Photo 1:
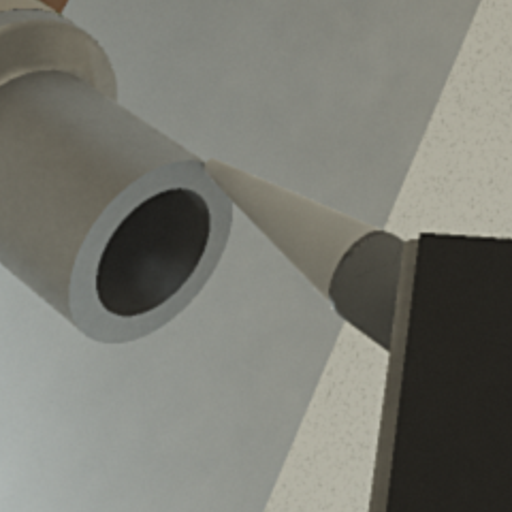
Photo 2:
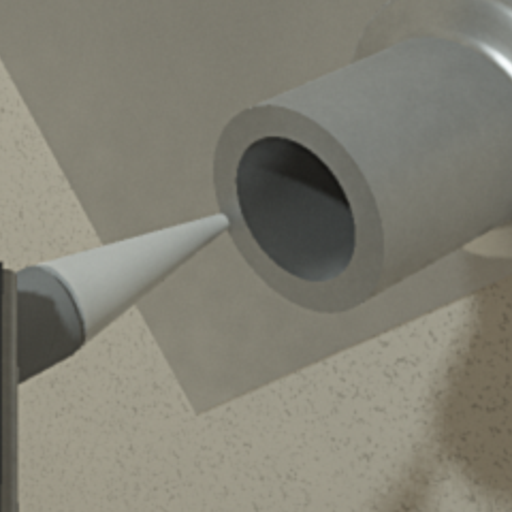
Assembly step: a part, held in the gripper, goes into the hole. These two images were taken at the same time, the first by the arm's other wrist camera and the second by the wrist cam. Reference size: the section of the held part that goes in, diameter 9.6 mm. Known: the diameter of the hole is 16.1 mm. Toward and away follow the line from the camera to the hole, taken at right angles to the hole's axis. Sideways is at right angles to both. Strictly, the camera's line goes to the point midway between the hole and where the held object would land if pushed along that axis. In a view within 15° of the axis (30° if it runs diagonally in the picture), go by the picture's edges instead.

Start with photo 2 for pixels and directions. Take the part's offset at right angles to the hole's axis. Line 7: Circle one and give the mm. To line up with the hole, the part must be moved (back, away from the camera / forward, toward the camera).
Forward, toward the camera, 11.2 mm
